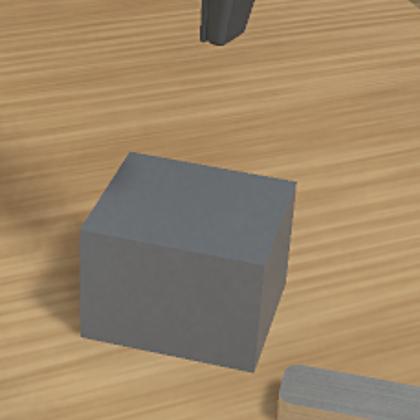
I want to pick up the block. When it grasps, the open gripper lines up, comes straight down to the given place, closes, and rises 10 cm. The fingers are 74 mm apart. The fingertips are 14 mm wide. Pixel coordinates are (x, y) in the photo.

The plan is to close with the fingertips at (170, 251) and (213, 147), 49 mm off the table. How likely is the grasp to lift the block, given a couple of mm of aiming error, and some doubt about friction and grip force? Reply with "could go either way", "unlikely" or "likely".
could go either way
